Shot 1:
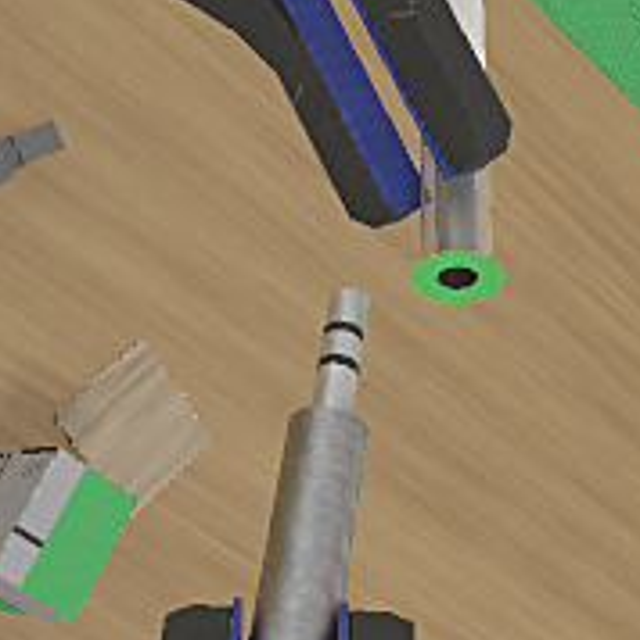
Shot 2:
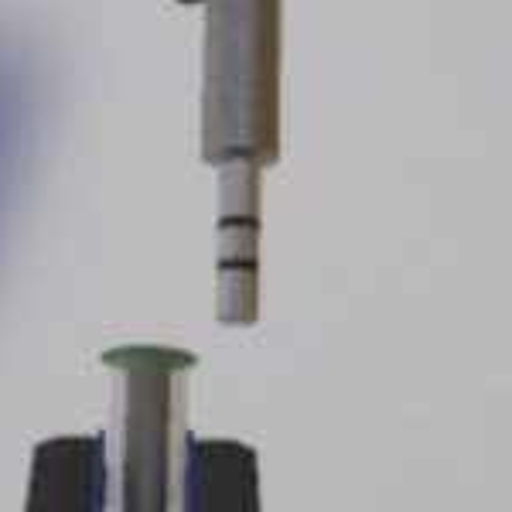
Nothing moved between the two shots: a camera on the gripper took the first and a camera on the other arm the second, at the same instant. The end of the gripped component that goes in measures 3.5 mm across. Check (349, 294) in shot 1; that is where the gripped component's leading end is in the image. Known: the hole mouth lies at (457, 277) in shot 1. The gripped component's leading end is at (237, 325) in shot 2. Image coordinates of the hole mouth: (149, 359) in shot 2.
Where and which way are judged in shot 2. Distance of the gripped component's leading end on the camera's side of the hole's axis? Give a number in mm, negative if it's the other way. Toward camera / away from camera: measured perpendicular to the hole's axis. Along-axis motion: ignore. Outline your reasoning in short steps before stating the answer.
Shot 2: tip at (237, 325), hole at (149, 359)
Shot 1: tip at (349, 294), hole at (457, 277)
Let g be the gap along the axis, d the offset away from shot 2's camera, and s the offset to the right in shot 2
s ≈ 7.2 mm
In shot 2 it looks 2.9 mm out along the axis: 0.96 g - 0.27 d + 0.01 s = 2.9
In shot 1 it looks -9.6 mm across the axis (right is positive): 0.71 d - 0.71 s = -9.6
Solving: g = 1.2 mm, d = -6.3 mm
Final answer: 6.3

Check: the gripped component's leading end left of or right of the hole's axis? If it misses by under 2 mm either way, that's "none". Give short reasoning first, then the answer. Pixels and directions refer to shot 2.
Tip at (237, 325), hole at (149, 359)
Gap along the axis ≈ 1.2 mm
Pushed straight in, it lands at (237, 339)
Its miss has a component of 87.8 px right
Scale that way ≈ 12.13 px/mm
Offset = 87.8 / 12.13 = 7.2 mm
Final answer: right

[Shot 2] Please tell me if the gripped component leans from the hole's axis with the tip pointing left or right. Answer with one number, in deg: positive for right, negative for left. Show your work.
Tip at (237, 325)
20 mm back along its center line: (241, 91)
If it were straight, that would be at (236, 102)
The difference has a component of 3.8 px right
At about 11.61 px/mm, that's 3.8 / 11.61 = 0.3 mm
Its tail end leans asin(0.3 / 20) = 1° that way, so its tip points left
Final answer: -1

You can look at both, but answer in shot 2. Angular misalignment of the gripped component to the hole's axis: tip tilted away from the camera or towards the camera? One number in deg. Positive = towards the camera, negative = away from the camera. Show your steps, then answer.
Tip at (237, 325)
20 mm back along its center line: (241, 91)
If it were straight, that would be at (236, 102)
The difference has a component of 12.8 px towards the camera
At about 5.14 px/mm, that's 12.8 / 5.14 = 2.5 mm
Its tail end leans asin(2.5 / 20) = 7° that way, so its tip points away from the camera
Final answer: -7
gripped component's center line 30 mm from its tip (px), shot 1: (299, 605)
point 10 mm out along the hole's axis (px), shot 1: (459, 375)
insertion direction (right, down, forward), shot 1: [0.02, -0.81, 0.59]
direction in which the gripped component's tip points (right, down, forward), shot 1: [0.13, -0.76, 0.64]
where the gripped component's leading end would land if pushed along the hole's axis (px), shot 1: (350, 284)

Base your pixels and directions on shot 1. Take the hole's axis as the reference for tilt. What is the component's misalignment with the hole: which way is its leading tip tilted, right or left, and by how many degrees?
Right, 6 degrees

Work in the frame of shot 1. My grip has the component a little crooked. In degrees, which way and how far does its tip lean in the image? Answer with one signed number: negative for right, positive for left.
-6°
